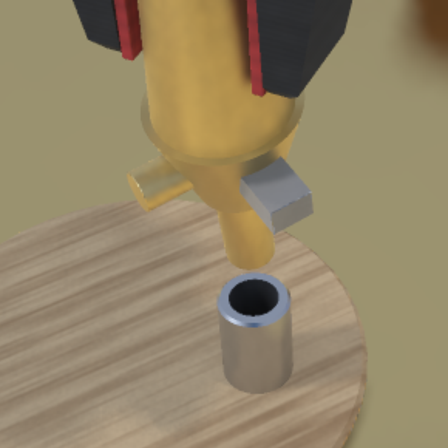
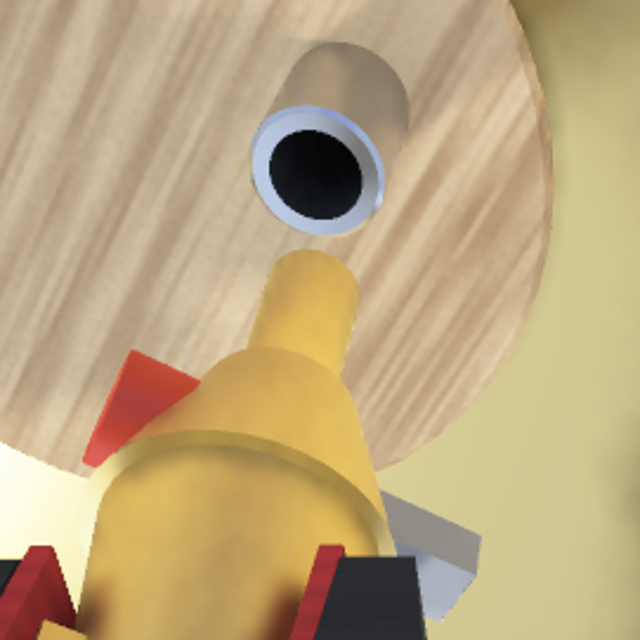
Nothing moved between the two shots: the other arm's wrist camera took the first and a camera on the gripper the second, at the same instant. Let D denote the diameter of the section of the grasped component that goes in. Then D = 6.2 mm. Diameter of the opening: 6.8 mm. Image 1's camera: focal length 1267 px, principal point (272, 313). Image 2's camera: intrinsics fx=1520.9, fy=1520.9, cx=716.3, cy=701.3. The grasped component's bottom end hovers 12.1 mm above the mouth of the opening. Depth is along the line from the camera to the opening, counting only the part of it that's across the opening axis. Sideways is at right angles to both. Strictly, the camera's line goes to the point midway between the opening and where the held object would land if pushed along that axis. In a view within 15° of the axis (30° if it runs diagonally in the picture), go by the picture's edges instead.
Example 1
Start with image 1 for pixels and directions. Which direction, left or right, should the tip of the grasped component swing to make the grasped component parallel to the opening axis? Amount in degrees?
left, 4 deg
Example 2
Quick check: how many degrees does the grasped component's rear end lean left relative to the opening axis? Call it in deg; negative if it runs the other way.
4
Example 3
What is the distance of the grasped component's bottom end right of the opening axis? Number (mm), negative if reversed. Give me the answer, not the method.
0.0
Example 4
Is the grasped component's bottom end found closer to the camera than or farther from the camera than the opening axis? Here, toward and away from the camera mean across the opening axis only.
closer
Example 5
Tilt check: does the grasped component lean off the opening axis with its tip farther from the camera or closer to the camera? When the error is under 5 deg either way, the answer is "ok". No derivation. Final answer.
farther
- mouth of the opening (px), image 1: (253, 297)
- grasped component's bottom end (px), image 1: (250, 251)
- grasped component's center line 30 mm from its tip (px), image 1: (217, 78)
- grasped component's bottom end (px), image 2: (314, 286)
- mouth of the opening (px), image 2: (315, 175)
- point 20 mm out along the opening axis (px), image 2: (259, 298)
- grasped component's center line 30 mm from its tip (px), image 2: (228, 597)
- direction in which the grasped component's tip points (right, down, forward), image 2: [-0.01, -0.76, 0.65]
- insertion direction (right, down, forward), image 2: [-0.02, -0.65, 0.76]
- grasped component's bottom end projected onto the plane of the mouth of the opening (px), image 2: (344, 214)
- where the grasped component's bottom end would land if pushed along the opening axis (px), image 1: (255, 316)
